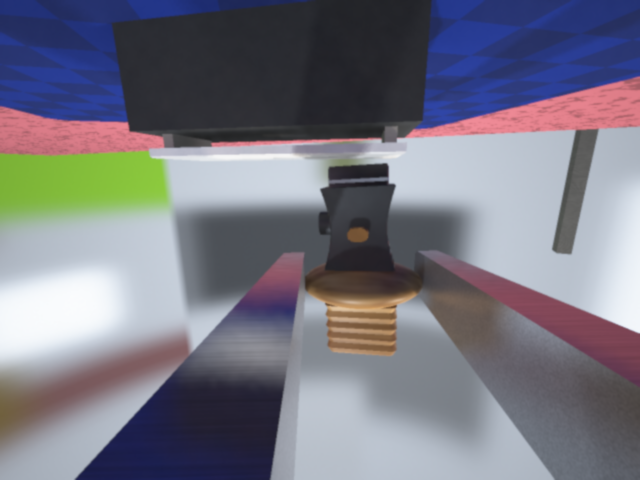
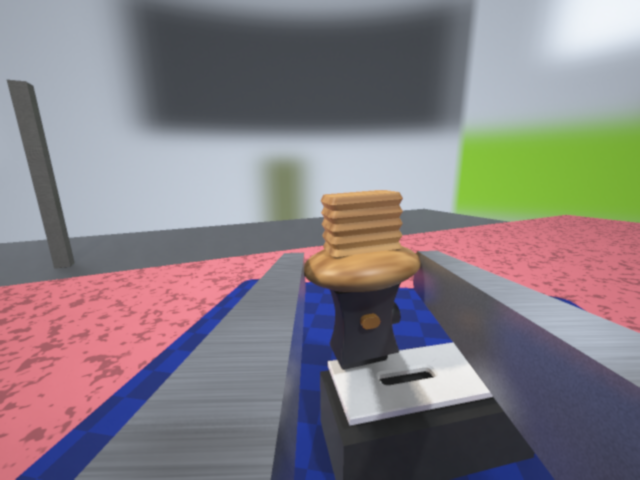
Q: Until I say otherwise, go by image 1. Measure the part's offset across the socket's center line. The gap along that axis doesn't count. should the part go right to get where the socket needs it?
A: no
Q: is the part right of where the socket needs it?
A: yes
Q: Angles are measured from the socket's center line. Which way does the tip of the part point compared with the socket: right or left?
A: Left
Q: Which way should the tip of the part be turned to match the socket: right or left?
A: Right
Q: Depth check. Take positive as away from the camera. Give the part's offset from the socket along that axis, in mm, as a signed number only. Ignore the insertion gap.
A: +5
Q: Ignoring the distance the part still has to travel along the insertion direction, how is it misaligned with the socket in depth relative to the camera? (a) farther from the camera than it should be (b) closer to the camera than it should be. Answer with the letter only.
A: a
